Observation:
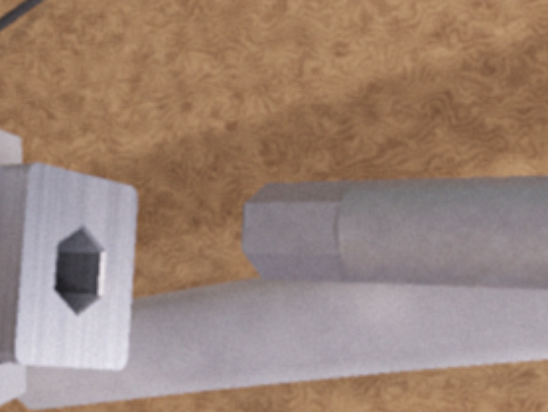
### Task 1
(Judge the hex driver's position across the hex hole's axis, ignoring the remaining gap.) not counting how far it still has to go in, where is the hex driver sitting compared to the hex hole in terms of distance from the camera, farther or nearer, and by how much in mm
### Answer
nearer, 2.2 mm
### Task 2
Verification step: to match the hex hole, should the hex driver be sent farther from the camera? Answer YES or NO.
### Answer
YES
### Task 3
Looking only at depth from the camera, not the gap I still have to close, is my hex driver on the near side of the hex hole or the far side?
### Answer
It's on the near side.
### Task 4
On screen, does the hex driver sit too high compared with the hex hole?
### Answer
Yes
